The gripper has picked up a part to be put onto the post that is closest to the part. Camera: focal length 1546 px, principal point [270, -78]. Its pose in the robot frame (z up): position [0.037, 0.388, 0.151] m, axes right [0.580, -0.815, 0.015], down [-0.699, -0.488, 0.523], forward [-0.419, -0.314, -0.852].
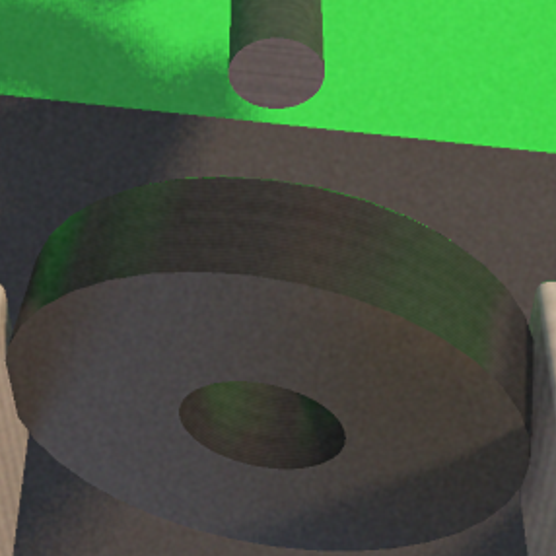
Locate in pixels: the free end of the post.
[276, 74]

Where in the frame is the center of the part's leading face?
[279, 331]

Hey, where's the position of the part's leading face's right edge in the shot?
[533, 366]

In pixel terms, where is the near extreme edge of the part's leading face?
[273, 176]

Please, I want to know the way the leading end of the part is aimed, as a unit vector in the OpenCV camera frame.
[0.16, -0.68, 0.71]

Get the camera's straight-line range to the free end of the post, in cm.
11.7 cm

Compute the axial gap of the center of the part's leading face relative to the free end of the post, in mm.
19.8 mm

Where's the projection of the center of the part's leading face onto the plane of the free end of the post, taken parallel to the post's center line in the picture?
[277, 122]

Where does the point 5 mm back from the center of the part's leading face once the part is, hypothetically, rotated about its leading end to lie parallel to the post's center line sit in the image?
[279, 394]

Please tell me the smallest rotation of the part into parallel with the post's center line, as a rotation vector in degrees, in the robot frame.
[4, 11, 1]

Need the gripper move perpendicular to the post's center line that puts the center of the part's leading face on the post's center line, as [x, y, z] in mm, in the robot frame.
[4.0, 3.0, 0.5]

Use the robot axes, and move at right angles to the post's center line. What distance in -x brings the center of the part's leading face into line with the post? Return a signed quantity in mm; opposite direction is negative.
-4.0

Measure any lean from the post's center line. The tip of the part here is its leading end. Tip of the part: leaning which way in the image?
Right

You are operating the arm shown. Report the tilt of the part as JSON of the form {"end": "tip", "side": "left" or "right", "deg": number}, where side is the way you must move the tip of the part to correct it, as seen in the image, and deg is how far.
{"end": "tip", "side": "left", "deg": 9}

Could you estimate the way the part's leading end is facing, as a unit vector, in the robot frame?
[0.27, -0.02, -0.96]

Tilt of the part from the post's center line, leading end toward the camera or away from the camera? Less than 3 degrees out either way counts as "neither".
toward

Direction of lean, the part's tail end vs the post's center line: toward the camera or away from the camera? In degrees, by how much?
away, 6 degrees

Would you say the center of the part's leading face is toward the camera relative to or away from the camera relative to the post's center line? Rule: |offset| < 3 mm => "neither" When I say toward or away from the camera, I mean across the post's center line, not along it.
away

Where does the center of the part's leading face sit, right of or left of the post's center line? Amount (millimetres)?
right, 0.1 mm
